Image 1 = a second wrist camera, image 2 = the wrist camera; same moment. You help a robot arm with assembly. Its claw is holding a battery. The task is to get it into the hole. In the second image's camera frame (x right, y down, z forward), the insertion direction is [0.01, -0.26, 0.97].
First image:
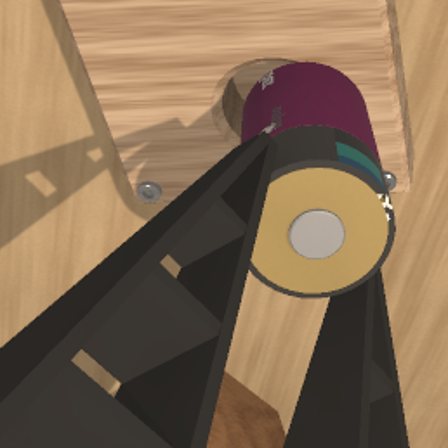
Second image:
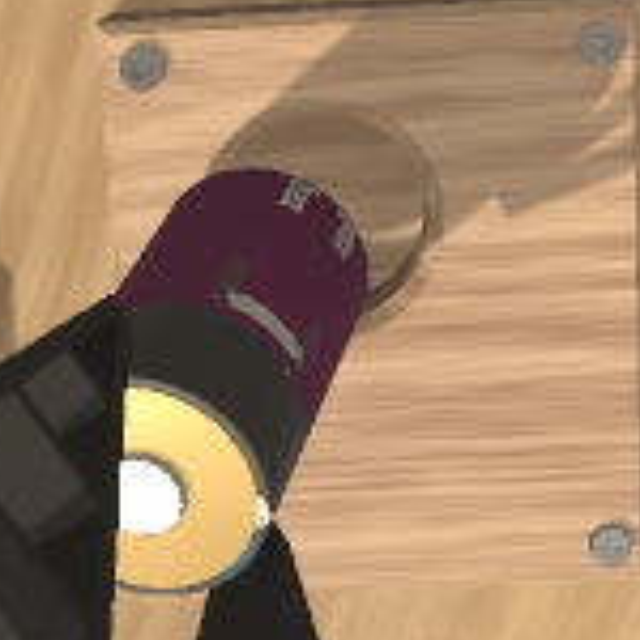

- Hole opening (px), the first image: (281, 115)
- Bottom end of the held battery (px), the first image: (305, 119)
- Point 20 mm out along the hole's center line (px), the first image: (266, 175)
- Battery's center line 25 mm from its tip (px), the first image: (310, 169)
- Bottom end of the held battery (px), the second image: (263, 265)
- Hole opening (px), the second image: (320, 221)
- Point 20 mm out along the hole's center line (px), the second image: (316, 253)
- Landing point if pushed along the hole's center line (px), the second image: (266, 254)
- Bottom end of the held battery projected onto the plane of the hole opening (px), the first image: (310, 100)

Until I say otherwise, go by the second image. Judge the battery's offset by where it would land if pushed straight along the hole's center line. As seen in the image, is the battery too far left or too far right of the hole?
Too far left

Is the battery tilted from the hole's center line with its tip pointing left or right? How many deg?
11 degrees right

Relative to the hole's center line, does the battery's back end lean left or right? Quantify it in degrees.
11 degrees left

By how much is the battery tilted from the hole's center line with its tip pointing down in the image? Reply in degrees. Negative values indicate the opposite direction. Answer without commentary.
-15

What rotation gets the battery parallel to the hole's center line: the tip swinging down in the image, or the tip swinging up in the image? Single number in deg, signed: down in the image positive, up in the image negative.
15

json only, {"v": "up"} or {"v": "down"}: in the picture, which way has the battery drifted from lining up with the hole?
{"v": "down"}

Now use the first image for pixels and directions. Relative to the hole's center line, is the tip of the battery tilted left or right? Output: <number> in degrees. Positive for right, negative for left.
-6

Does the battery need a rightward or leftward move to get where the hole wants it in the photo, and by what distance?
Leftward, 5.1 mm

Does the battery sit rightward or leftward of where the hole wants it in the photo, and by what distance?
Rightward, 5.1 mm
